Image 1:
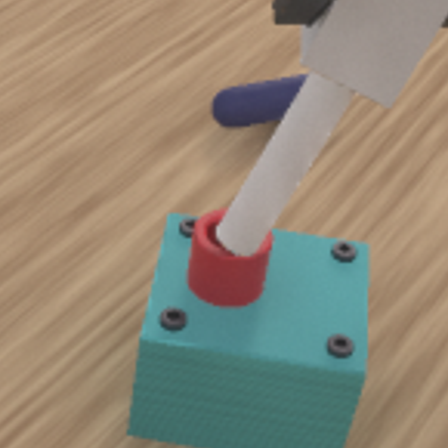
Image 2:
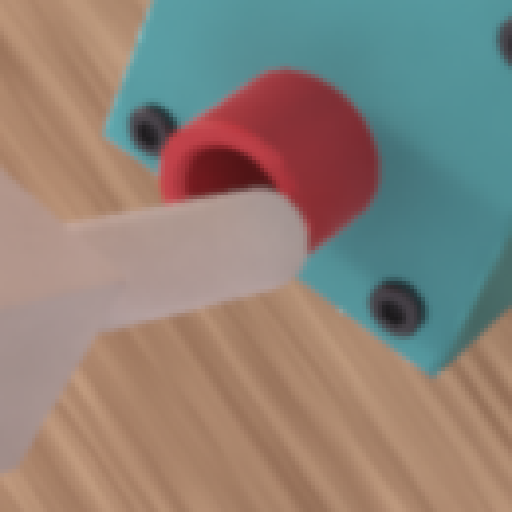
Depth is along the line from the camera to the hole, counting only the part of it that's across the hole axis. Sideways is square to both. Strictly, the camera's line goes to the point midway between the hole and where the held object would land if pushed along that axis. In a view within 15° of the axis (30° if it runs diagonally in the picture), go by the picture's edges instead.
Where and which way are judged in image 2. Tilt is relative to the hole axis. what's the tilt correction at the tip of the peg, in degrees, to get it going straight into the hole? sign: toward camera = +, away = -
+16.6°
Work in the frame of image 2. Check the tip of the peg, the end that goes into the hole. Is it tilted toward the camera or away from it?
Away from it
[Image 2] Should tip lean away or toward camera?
toward
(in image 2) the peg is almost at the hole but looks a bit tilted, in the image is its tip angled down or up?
its tip is angled down.
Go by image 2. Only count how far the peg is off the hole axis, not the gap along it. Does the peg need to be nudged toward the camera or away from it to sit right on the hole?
Away from it
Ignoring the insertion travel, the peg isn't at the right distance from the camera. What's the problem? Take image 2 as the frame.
It's too close to the camera.
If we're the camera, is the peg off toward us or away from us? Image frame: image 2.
toward us
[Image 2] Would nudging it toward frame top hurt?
No
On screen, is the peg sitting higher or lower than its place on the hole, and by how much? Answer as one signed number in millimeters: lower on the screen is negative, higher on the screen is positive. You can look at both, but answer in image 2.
-4.3 mm
